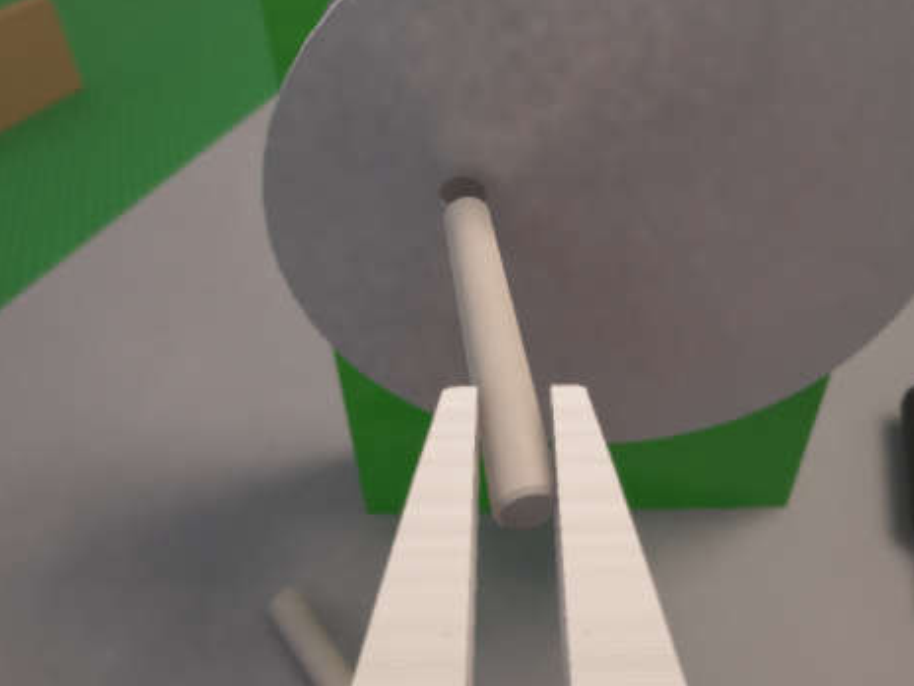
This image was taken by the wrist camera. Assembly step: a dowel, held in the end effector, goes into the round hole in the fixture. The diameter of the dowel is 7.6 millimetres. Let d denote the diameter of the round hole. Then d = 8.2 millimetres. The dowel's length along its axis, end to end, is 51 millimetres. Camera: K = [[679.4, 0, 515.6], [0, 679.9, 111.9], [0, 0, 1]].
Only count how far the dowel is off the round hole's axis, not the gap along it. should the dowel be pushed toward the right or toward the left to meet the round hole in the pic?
toward the left
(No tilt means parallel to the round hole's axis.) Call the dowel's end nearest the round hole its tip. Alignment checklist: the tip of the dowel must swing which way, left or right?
right
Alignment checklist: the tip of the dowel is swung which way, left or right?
left
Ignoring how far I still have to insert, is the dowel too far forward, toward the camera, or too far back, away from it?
It's too far back.
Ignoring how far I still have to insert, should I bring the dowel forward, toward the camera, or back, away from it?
I should bring it forward.
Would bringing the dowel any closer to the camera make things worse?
No
